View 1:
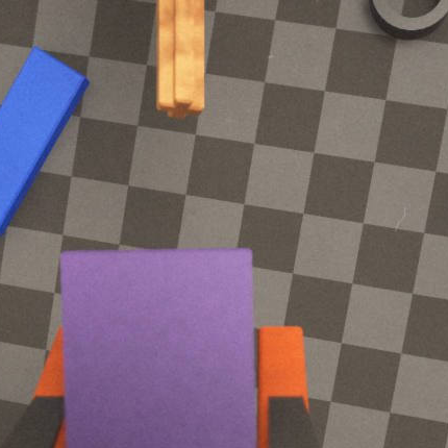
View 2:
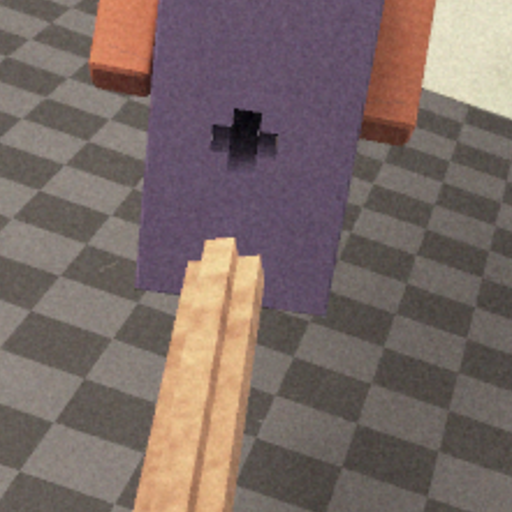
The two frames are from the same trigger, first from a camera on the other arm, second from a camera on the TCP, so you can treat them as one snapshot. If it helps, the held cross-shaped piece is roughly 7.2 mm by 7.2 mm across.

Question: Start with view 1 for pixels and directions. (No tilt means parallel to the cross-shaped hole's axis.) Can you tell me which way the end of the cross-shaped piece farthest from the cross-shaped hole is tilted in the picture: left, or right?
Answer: Right
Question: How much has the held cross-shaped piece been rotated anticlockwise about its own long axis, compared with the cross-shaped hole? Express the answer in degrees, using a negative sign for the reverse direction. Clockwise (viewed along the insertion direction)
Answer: 16.4
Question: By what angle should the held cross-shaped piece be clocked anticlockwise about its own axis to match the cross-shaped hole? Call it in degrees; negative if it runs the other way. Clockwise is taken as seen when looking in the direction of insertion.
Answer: -16.4
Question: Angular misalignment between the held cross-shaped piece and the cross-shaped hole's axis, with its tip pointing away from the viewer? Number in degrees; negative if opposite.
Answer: -1.4
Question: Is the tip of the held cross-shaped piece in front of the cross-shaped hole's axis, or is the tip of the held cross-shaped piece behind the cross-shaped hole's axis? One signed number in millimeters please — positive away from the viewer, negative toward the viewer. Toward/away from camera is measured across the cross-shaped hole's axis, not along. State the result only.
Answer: 1.8
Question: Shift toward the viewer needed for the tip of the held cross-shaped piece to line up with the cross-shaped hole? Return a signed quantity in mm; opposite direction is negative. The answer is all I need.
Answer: 1.8
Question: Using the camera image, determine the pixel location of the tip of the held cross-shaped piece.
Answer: (180, 110)
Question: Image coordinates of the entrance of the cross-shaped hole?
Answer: (182, 272)
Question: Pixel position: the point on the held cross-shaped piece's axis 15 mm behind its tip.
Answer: (180, 17)
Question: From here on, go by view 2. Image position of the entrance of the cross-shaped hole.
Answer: (244, 142)
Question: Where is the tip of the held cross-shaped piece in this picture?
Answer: (226, 269)
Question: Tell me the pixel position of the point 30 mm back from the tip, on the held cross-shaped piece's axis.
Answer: (194, 449)
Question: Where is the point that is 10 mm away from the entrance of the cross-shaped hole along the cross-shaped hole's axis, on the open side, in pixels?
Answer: (239, 181)
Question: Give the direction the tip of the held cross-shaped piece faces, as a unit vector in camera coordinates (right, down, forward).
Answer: [0.05, -0.68, 0.73]
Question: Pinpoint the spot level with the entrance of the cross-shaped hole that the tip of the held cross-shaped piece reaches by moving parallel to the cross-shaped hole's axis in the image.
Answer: (241, 157)
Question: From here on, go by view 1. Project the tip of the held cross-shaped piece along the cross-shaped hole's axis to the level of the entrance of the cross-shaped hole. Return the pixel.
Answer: (184, 273)
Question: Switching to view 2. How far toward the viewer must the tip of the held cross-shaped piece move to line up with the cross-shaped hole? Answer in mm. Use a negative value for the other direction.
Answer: 1.8
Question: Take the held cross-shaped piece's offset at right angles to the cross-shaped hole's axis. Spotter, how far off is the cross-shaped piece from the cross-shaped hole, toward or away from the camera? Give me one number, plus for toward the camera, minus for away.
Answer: -1.8 mm
